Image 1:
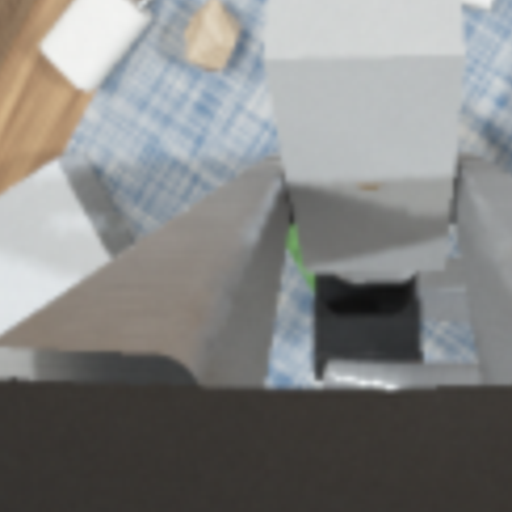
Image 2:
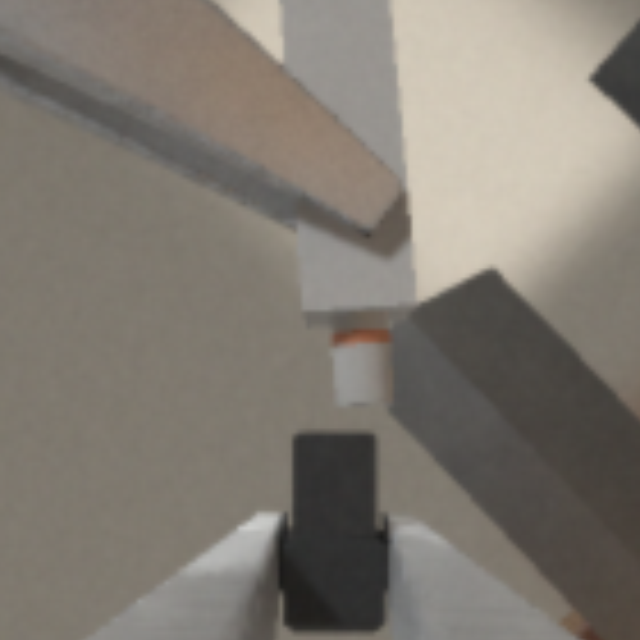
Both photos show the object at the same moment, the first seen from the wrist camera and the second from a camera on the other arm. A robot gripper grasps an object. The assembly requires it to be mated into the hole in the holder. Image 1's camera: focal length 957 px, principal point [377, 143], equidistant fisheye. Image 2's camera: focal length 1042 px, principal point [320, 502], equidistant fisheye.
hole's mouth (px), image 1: [366, 293]
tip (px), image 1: [375, 263]
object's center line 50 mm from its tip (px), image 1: [369, 133]
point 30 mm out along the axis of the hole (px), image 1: [364, 217]
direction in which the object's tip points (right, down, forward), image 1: [0.02, 0.54, 0.84]
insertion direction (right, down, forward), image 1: [0.00, 0.60, 0.80]
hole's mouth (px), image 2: [334, 433]
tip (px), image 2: [364, 405]
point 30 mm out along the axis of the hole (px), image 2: [335, 250]
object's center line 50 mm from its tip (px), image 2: [341, 106]
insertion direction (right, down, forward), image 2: [0.00, 1.00, 0.10]
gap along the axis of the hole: 4.6 mm
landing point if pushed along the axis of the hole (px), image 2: [364, 433]
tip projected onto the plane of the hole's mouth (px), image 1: [375, 274]

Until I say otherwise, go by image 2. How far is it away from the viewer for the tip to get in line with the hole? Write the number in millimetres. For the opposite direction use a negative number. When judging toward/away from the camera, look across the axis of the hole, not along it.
1.9

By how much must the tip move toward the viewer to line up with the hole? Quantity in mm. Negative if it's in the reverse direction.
-1.9

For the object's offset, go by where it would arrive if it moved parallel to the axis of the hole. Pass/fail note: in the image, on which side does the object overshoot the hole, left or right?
Right

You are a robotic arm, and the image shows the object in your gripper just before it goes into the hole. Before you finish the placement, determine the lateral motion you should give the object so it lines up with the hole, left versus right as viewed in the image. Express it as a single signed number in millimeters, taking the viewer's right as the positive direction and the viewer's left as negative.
-4.8 mm

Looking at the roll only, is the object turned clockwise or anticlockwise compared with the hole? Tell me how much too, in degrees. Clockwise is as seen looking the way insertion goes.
0°

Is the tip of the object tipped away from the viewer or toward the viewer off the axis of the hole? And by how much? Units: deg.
toward, 1°

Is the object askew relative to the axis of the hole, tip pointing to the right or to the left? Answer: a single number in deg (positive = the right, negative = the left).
4
